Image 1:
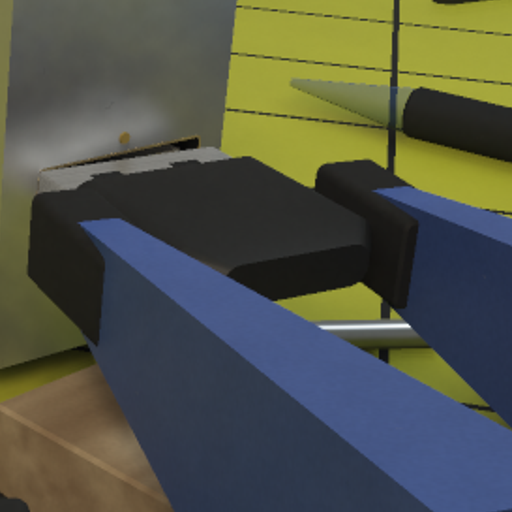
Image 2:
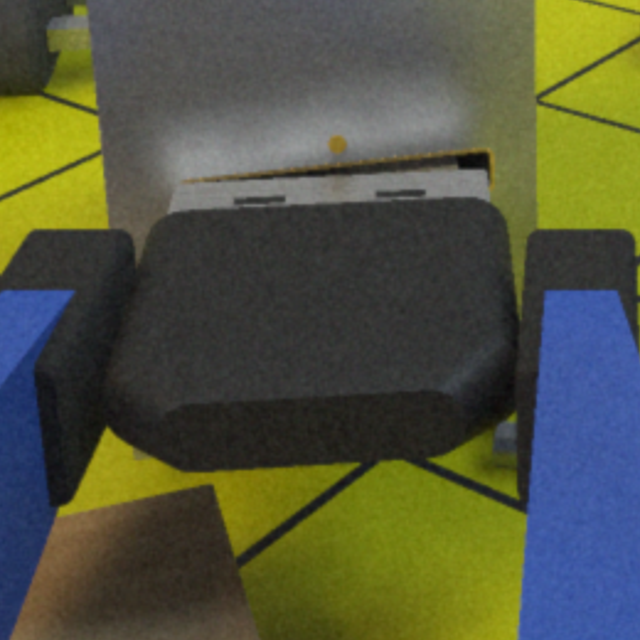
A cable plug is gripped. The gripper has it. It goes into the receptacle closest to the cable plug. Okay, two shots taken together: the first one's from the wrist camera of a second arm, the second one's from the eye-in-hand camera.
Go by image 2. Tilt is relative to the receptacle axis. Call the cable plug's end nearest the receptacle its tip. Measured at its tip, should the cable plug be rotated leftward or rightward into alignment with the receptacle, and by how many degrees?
Leftward, 8°

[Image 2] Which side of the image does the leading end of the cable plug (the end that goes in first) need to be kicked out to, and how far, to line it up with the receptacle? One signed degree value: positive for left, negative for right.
8°

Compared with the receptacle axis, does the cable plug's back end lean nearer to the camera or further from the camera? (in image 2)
nearer

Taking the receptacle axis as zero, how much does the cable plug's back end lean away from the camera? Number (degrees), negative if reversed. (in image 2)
-2

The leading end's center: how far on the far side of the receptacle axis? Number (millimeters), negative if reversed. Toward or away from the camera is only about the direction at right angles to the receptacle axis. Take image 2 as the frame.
-1

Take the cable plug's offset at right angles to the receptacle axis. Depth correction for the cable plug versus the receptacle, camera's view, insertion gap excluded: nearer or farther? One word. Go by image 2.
farther

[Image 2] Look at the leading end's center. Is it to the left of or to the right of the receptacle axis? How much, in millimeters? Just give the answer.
left, 1 mm

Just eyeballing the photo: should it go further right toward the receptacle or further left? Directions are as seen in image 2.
It should go further right.

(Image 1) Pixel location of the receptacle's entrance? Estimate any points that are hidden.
(121, 167)

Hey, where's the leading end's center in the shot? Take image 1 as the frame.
(127, 171)

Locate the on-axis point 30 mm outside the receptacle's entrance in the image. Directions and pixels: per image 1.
(248, 231)

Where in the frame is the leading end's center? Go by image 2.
(333, 194)

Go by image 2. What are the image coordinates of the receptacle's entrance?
(339, 186)

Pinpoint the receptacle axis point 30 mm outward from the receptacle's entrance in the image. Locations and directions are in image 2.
(375, 326)

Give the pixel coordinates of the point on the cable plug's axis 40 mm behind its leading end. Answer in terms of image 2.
(315, 397)

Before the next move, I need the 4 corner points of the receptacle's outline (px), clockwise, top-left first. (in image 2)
(180, 183), (490, 150), (490, 189), (183, 224)

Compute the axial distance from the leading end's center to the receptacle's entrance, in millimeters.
3 mm

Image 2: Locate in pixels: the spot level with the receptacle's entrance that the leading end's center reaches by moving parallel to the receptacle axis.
(330, 183)

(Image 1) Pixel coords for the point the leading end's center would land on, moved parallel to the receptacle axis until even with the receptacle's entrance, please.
(117, 166)

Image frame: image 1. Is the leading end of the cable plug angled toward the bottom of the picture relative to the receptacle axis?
no

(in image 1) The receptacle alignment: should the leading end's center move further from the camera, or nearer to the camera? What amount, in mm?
further, 1 mm
